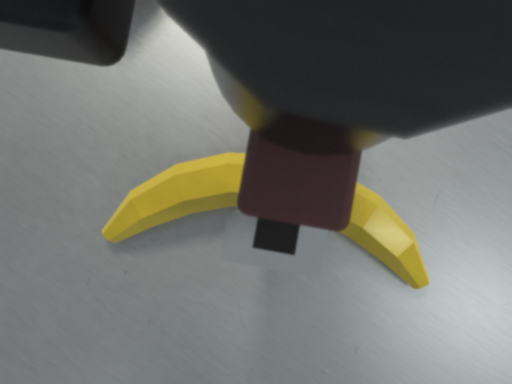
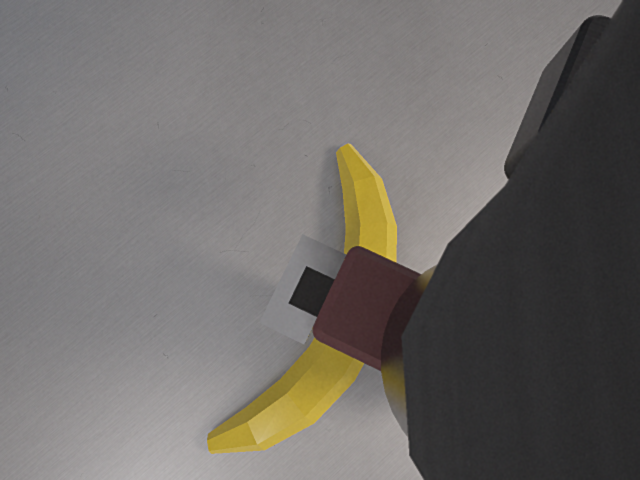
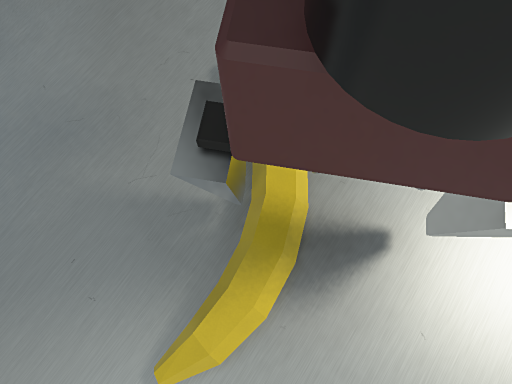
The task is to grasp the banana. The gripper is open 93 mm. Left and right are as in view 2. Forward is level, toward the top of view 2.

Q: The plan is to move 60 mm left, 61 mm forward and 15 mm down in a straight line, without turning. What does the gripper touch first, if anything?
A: The banana
